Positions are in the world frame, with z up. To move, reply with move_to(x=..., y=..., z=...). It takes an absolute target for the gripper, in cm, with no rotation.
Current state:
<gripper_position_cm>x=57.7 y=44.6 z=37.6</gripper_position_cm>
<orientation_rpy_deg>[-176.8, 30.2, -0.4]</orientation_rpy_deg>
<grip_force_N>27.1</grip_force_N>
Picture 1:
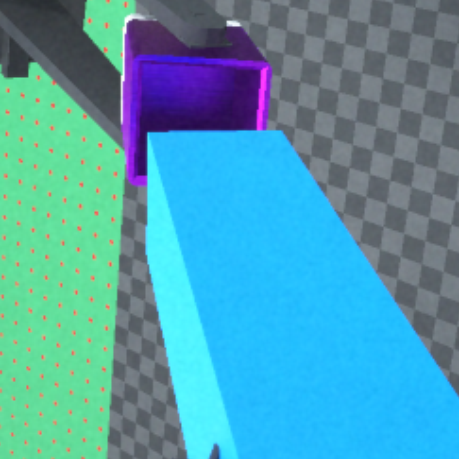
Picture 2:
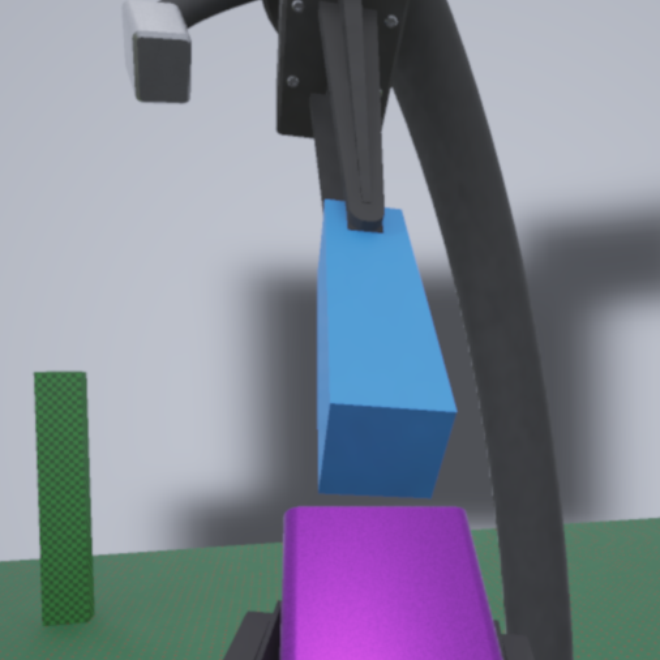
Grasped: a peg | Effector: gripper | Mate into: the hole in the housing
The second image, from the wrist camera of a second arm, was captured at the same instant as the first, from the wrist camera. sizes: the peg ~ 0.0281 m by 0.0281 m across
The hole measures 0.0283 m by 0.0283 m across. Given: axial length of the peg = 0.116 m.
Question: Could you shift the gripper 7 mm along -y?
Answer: move_to(x=57.7, y=43.9, z=37.6)
